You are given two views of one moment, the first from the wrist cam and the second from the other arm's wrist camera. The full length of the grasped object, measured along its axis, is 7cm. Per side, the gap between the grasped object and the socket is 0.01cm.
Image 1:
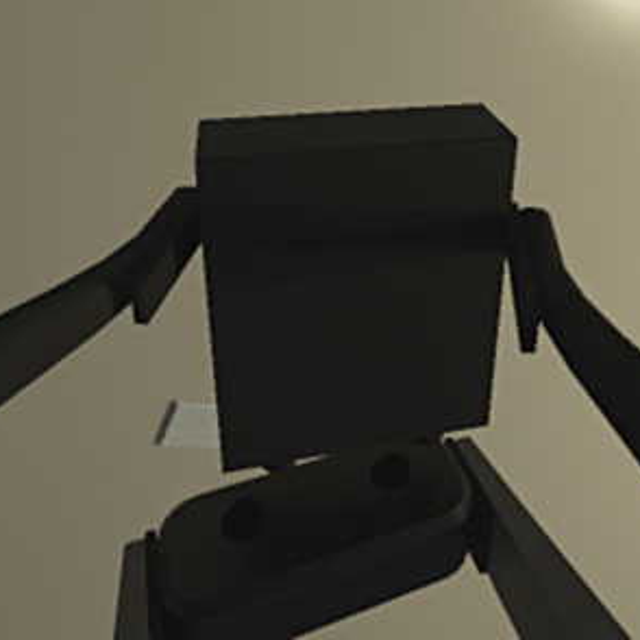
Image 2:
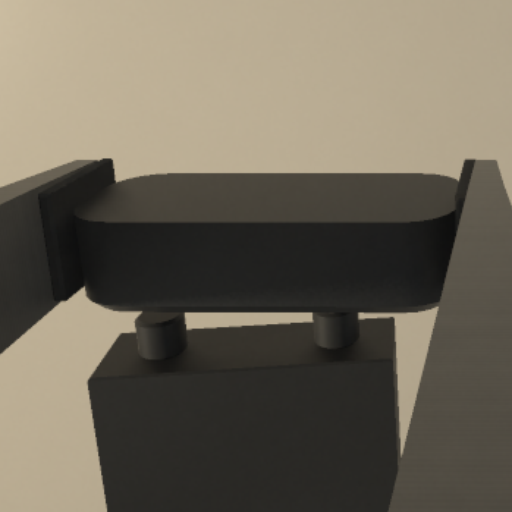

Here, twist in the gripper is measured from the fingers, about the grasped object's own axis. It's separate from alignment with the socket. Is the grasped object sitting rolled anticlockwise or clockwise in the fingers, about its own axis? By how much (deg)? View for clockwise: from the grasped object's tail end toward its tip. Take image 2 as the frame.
Anticlockwise, 18°

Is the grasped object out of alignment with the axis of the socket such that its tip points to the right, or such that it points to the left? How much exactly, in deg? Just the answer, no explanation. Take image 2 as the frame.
0°

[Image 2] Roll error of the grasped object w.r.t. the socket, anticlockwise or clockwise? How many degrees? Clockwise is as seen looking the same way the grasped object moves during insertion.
Clockwise, 8°

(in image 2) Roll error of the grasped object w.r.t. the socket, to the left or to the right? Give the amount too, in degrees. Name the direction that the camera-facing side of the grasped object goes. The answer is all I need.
Right, 8°

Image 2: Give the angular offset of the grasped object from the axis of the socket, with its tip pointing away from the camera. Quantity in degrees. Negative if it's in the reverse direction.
0

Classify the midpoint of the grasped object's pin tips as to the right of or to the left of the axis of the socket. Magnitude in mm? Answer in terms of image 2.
Left, 7 mm

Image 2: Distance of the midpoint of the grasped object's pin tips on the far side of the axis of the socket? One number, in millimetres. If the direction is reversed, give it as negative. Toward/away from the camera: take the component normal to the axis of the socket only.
5

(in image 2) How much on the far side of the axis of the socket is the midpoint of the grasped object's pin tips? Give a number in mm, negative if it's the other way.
5
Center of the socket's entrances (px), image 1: (319, 493)
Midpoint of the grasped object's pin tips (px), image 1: (353, 443)
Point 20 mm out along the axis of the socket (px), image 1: (318, 417)
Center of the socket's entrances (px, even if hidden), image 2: (285, 278)
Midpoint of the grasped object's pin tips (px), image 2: (248, 309)
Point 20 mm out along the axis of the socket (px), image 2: (293, 381)
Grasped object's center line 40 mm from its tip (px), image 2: (266, 499)
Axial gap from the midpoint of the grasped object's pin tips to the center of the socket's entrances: 7 mm
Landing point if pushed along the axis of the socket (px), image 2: (244, 271)
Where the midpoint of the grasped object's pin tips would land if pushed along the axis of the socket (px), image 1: (353, 470)
